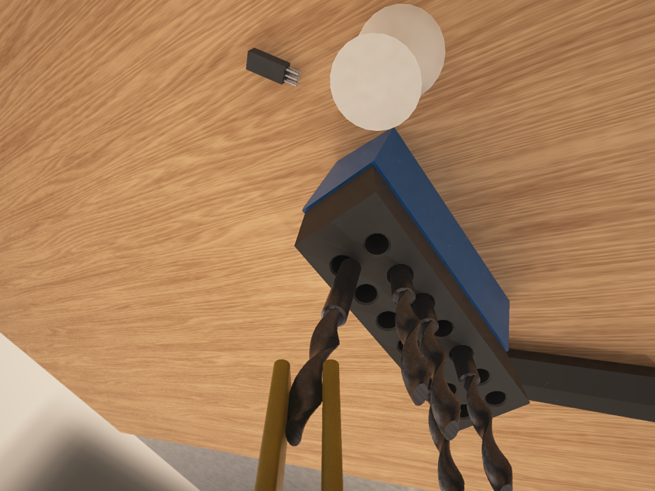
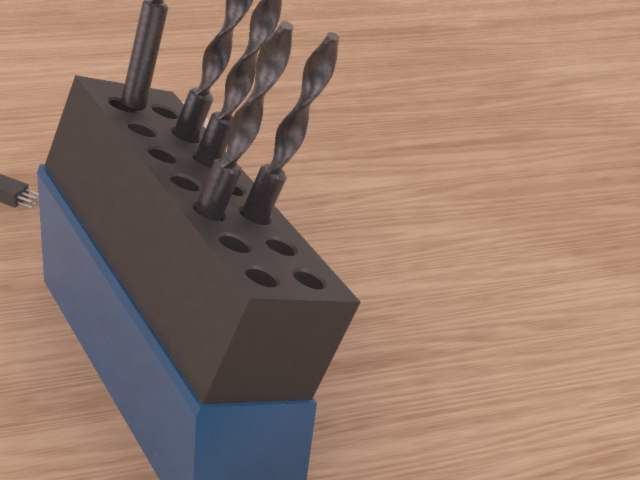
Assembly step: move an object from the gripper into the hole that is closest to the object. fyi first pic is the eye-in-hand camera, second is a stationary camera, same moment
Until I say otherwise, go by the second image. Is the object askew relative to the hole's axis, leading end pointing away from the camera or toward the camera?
toward
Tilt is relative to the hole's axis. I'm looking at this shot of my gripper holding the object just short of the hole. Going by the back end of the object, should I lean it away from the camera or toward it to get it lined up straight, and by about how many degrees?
Toward the camera, 4°
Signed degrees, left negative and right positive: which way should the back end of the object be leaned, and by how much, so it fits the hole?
+7°
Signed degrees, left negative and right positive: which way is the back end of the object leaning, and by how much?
-7°
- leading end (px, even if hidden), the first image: (350, 267)
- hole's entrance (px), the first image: (342, 266)
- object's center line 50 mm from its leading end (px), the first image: (330, 327)
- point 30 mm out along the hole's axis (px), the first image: (339, 302)
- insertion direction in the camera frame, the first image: [0.08, -0.46, 0.88]
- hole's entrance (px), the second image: (122, 104)
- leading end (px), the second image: (132, 107)
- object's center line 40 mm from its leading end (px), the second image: (153, 11)
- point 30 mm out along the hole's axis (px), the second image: (146, 38)
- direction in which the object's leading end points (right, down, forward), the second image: [-0.27, 0.90, 0.35]
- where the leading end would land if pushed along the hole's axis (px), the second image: (132, 108)
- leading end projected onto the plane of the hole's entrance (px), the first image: (350, 266)
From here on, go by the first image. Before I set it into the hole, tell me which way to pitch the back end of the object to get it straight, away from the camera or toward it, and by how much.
Away from the camera by 3°
